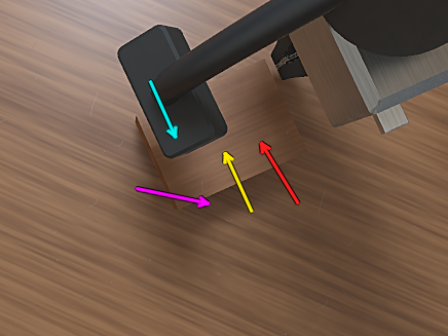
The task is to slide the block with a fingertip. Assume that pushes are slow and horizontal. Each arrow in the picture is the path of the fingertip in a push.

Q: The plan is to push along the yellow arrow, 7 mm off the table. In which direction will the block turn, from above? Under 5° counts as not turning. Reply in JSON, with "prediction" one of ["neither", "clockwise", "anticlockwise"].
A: {"prediction": "neither"}
